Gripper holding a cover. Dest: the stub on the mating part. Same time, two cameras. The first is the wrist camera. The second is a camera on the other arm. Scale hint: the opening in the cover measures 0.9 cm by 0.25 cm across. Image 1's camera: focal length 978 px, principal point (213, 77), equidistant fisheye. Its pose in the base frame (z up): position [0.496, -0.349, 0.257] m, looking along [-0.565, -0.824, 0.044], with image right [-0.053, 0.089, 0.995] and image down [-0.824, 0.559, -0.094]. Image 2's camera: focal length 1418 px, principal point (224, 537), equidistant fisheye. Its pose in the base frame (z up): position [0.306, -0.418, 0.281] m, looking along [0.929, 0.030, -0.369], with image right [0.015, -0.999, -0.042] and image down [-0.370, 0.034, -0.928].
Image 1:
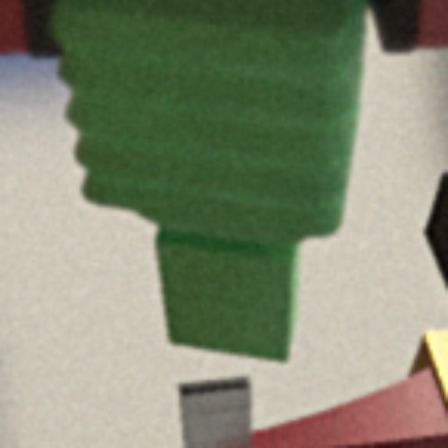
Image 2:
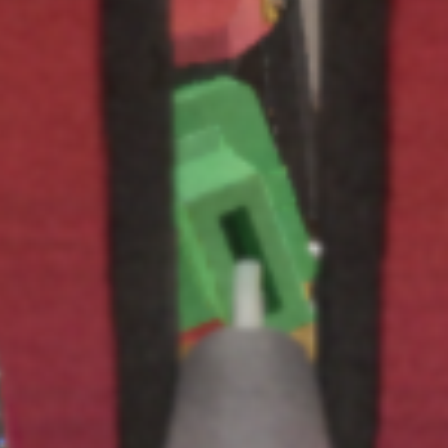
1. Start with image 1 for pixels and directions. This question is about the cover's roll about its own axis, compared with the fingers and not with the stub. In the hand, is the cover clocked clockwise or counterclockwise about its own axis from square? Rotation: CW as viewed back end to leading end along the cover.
Clockwise
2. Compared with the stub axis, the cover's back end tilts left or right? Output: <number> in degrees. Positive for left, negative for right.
1
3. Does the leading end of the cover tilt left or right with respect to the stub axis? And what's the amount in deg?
Right, 1°
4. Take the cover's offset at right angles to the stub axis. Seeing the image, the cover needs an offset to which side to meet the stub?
The left
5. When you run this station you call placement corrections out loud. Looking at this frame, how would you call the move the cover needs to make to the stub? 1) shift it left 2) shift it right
1
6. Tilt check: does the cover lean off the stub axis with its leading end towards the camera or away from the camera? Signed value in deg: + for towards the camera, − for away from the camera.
-9
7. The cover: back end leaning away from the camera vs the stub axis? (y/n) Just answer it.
No
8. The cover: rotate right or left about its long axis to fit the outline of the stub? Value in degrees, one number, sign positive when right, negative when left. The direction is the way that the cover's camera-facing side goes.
20
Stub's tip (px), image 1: (214, 383)
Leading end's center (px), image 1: (233, 330)
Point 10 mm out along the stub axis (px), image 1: (212, 325)
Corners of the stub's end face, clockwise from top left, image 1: (179, 382), (248, 374), (250, 383), (180, 391)
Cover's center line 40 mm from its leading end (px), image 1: (222, 50)
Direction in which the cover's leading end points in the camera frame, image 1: [0.04, 0.73, 0.68]
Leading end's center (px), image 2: (251, 263)
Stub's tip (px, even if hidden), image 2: (247, 318)
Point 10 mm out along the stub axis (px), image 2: (247, 287)
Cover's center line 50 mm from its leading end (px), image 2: (181, 183)
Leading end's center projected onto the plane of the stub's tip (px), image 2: (251, 287)
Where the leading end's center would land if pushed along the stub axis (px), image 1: (234, 378)
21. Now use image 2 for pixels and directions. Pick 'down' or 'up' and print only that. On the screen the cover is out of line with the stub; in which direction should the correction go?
down
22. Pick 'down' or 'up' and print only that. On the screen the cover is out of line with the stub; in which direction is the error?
up
